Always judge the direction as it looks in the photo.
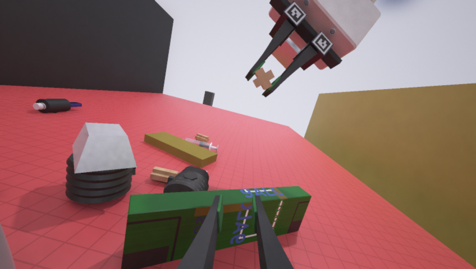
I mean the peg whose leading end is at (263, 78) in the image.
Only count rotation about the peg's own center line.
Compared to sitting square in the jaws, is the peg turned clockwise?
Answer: yes
